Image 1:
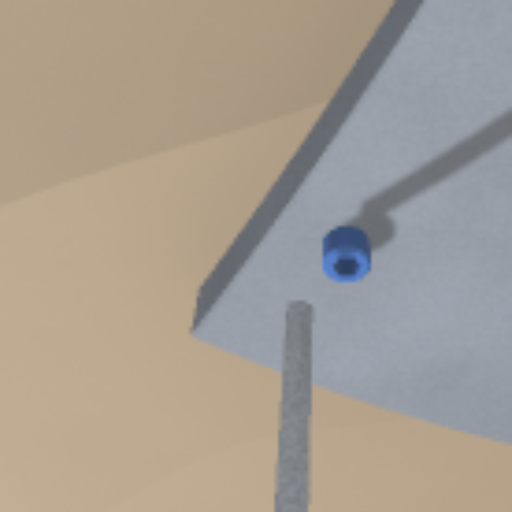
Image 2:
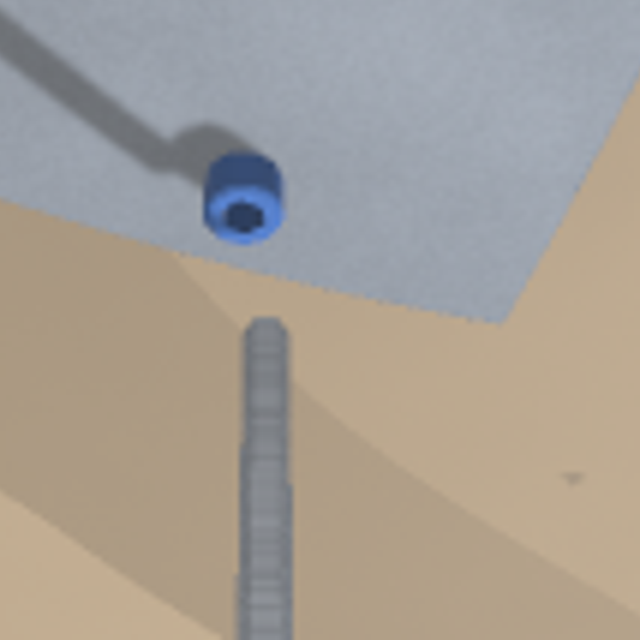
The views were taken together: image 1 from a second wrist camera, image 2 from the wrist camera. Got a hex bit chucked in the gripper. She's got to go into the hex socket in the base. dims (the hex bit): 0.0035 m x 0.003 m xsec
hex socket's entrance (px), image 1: (346, 266)
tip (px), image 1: (299, 308)
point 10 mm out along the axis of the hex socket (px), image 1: (348, 313)
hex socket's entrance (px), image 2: (243, 217)
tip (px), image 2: (266, 330)
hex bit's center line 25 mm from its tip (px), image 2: (265, 562)
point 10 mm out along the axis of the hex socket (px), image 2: (241, 294)
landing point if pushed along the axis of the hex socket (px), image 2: (266, 268)
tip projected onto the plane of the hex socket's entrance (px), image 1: (300, 271)
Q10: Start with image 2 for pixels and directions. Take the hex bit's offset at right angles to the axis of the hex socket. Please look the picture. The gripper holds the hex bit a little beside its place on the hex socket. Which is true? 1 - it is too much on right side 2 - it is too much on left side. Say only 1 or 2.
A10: 1
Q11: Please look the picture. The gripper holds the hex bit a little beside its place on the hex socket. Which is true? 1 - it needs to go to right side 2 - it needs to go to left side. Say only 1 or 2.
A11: 2
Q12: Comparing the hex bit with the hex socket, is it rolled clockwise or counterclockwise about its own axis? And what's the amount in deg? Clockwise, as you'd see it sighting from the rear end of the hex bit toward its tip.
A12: Hard to tell from this view: probably between 15° counterclockwise and 48° counterclockwise. A closer look or another angle would help.
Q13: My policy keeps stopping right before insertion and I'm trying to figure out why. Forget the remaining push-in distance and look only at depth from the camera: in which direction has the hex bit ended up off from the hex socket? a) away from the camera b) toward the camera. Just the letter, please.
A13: a
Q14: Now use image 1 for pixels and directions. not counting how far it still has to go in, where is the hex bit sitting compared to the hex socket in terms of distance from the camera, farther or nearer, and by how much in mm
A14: farther, 0.8 mm
